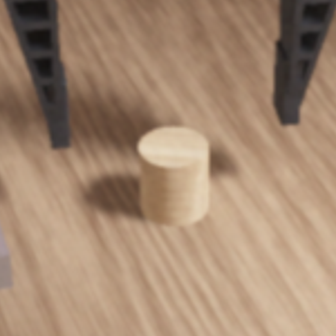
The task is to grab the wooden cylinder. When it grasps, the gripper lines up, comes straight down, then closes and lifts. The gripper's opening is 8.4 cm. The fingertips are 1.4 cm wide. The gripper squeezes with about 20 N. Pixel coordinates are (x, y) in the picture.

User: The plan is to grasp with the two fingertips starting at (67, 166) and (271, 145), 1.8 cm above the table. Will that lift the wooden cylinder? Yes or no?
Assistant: Yes
